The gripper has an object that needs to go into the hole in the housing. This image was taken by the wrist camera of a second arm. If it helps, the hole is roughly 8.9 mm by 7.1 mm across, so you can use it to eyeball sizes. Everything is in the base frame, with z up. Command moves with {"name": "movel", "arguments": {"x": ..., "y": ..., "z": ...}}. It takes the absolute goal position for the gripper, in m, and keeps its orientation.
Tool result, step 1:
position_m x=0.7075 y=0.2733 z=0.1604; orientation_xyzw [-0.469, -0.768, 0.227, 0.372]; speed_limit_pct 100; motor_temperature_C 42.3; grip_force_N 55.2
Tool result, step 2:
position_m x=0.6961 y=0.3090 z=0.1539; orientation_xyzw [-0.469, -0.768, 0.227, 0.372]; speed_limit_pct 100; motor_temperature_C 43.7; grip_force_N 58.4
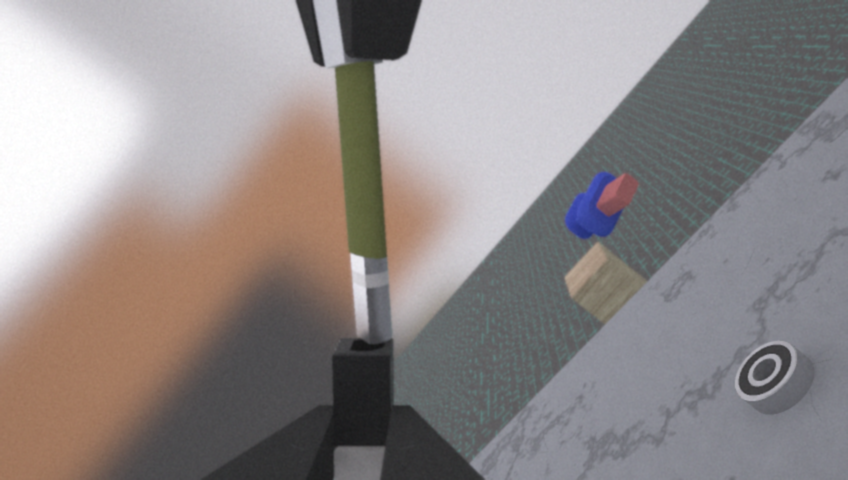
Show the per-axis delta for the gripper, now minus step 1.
x=-0.0114 y=0.0357 z=-0.0065

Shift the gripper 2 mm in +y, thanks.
{"name": "movel", "arguments": {"x": 0.6961, "y": 0.3110, "z": 0.1539}}
